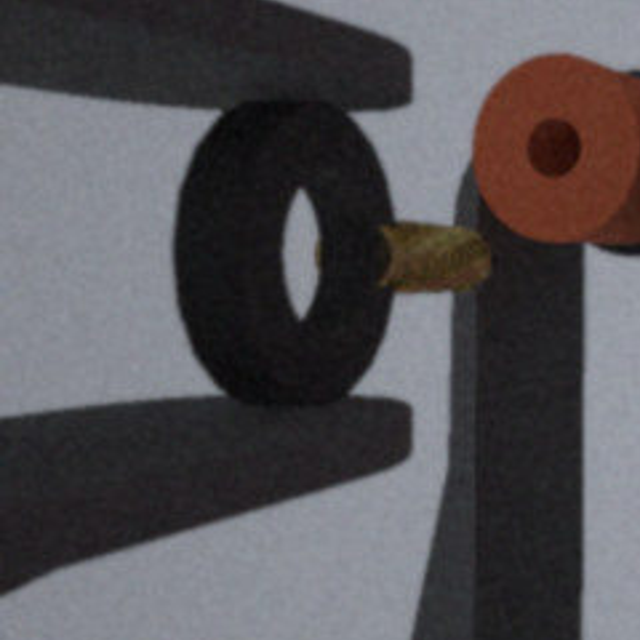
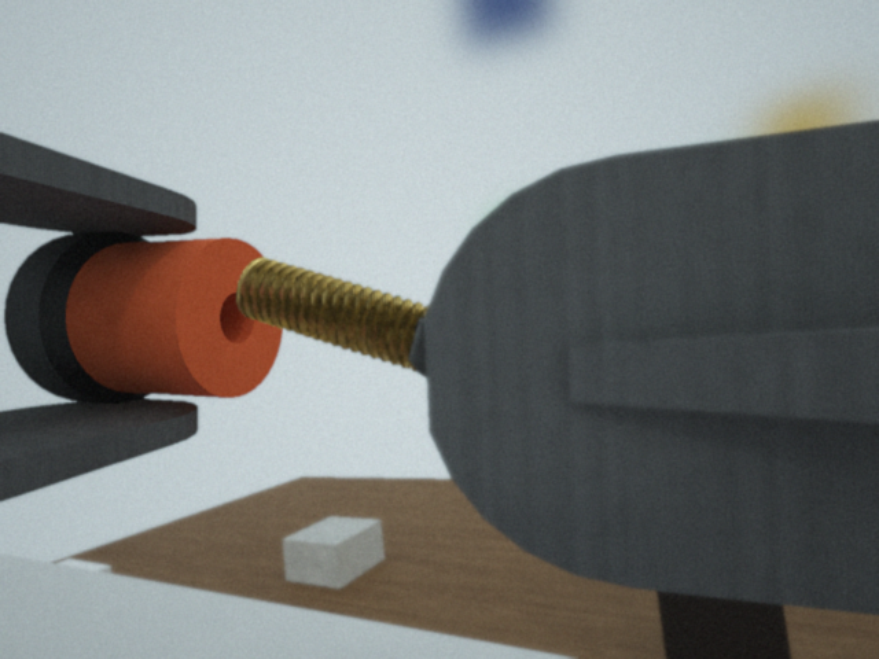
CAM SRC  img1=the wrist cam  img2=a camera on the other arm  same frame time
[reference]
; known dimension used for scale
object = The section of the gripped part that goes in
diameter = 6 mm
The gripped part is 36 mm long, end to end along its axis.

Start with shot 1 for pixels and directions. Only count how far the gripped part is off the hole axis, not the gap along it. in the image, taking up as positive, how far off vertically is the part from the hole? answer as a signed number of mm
-12 mm
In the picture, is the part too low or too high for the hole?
It's too low in the picture.
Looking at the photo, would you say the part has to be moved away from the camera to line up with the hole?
No
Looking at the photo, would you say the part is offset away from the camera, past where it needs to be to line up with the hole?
Yes
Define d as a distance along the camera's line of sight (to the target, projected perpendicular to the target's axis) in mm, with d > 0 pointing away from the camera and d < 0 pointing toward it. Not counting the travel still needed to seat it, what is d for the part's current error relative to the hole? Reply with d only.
2
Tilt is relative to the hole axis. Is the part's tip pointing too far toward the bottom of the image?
Yes
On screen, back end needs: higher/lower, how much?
Lower, 2°
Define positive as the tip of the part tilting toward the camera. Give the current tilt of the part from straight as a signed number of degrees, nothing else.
-15
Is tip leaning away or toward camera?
away
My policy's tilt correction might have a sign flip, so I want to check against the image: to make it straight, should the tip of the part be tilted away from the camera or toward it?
The tip should be tilted toward the camera.
